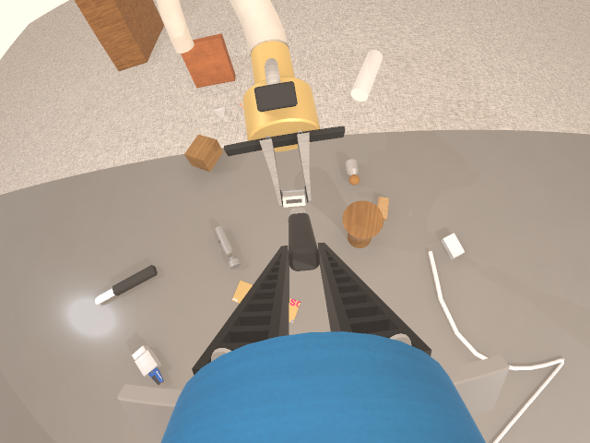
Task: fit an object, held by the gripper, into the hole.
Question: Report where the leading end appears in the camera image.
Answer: (297, 208)
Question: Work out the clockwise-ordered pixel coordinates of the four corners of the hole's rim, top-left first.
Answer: (286, 200), (301, 198), (301, 202), (286, 203)
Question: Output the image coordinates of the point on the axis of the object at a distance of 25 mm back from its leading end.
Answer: (298, 215)
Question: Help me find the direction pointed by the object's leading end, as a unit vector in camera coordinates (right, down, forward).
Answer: [-0.01, -0.27, 0.96]
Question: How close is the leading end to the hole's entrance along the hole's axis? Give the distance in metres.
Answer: Can't tell exactly from nearly end-on: roughly 0.0020 to 0.0320 m. A side view would settle it.
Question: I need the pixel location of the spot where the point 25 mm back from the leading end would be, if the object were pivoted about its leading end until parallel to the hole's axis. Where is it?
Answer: (297, 214)
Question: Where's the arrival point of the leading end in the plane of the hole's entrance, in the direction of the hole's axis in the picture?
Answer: (297, 204)
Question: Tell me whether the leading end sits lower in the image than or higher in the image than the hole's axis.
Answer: lower
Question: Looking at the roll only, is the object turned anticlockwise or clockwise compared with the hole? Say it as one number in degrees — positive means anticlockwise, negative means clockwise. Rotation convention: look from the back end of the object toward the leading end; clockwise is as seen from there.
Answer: 0
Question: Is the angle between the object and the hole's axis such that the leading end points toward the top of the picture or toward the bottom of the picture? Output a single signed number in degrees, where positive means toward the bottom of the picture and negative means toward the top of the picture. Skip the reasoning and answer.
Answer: -1
